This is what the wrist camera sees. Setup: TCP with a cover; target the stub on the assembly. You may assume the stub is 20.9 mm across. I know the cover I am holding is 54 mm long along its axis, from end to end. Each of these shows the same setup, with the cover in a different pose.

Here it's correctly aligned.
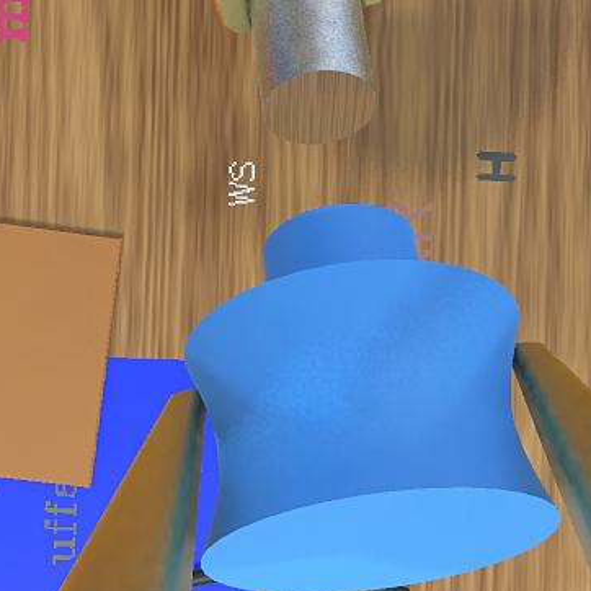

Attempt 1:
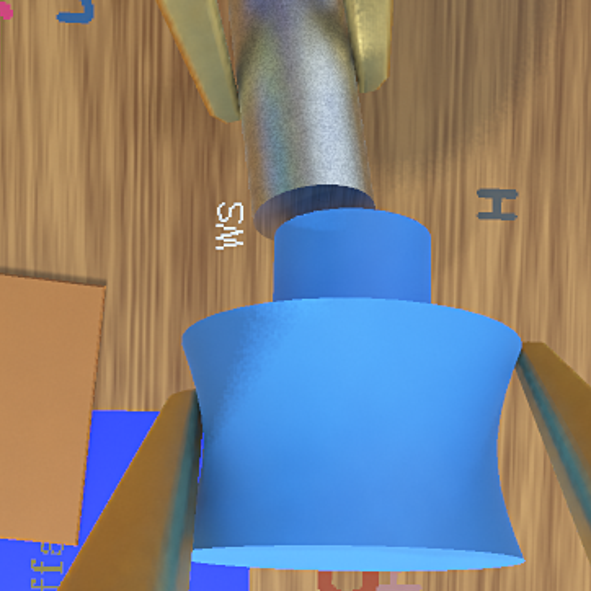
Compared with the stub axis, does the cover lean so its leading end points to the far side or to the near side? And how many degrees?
Near side, 5.6 degrees

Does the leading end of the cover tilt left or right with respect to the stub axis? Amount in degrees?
Right, 8.4 degrees

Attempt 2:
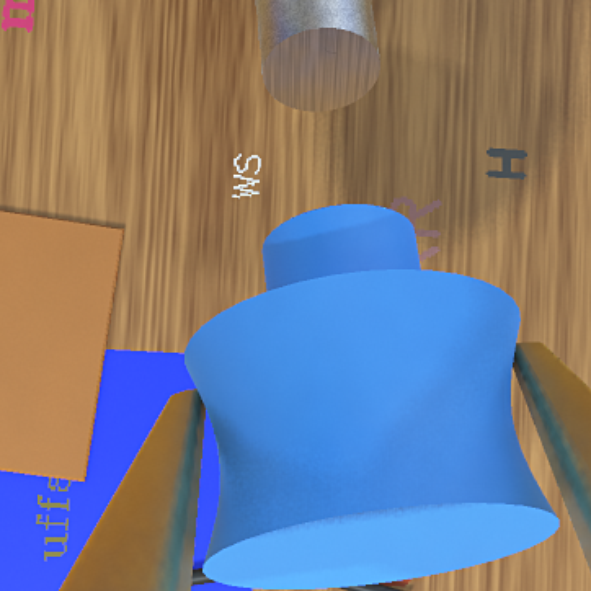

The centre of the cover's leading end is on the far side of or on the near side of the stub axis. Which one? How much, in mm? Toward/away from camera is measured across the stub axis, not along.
Far side, 7.3 mm

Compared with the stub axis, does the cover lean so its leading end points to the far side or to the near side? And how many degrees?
Near side, 5.9 degrees

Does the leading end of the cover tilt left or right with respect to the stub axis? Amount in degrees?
Left, 0.9 degrees

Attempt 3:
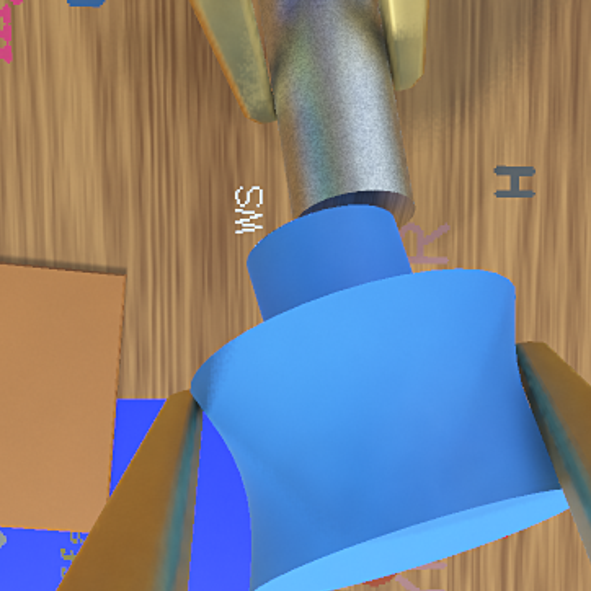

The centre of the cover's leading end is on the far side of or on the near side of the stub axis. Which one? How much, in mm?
Far side, 0.1 mm

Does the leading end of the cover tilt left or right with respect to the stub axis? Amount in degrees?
Left, 8.0 degrees

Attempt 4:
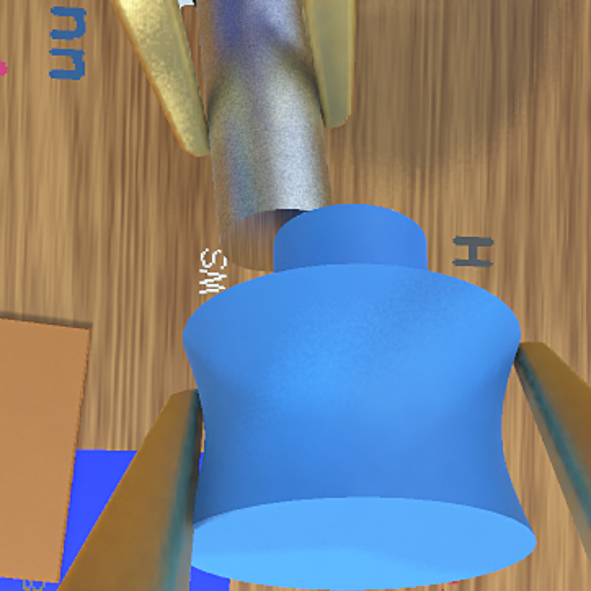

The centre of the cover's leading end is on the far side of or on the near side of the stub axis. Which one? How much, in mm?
Near side, 3.5 mm

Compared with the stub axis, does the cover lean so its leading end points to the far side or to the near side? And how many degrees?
Near side, 0.1 degrees

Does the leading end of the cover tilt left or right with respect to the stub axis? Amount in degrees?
Right, 6.5 degrees

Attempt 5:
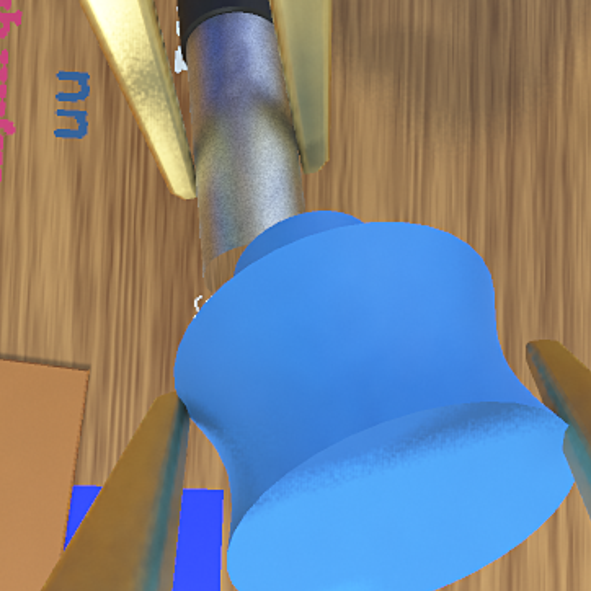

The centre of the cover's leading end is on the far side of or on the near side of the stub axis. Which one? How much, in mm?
Near side, 12.9 mm

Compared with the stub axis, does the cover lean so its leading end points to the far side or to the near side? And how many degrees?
Far side, 9.4 degrees

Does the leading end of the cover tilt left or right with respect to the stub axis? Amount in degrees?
Left, 10.9 degrees

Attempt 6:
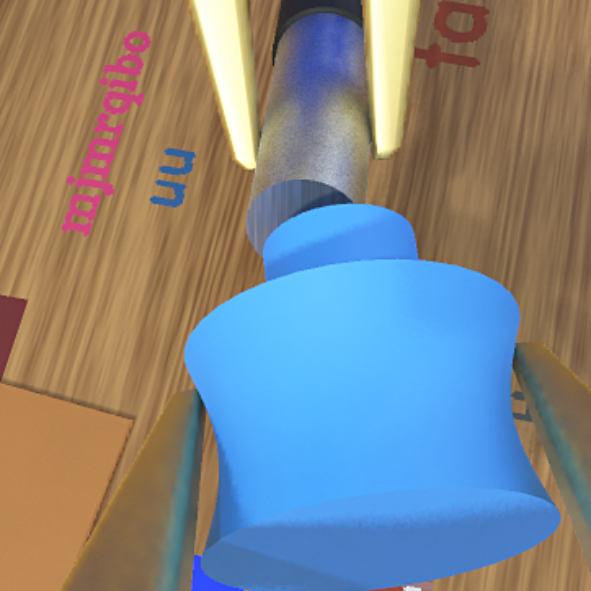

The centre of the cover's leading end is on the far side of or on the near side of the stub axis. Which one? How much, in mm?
Near side, 1.3 mm

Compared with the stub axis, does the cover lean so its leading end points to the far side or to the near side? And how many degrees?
Near side, 19.4 degrees

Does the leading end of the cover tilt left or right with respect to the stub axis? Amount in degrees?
Left, 12.0 degrees

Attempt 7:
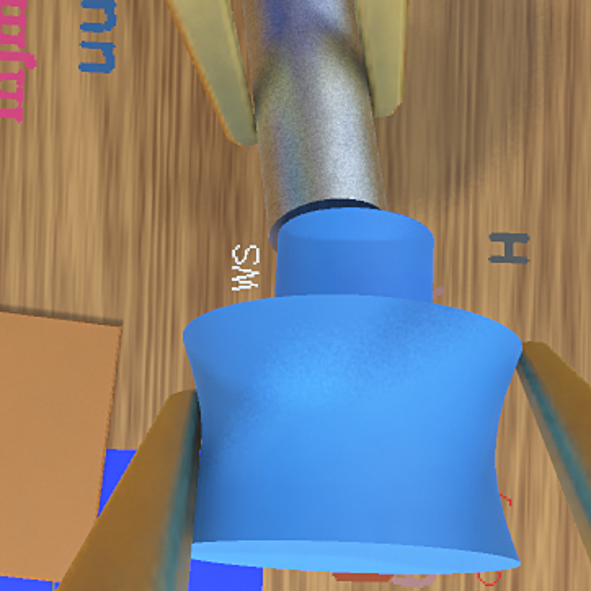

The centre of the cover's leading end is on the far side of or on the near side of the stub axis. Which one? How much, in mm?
Near side, 2.4 mm

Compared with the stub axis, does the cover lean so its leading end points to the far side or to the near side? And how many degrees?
Near side, 9.3 degrees

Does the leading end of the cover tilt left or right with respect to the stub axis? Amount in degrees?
Right, 9.8 degrees
